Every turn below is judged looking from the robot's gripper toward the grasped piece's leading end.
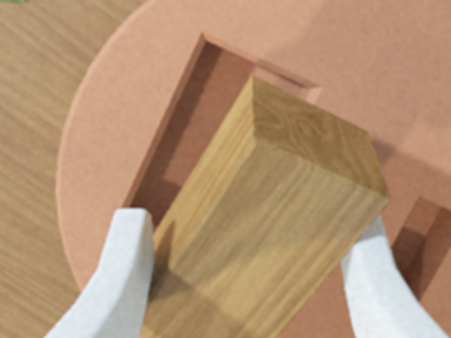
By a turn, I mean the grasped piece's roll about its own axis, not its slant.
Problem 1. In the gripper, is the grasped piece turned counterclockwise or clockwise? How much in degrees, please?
29° clockwise
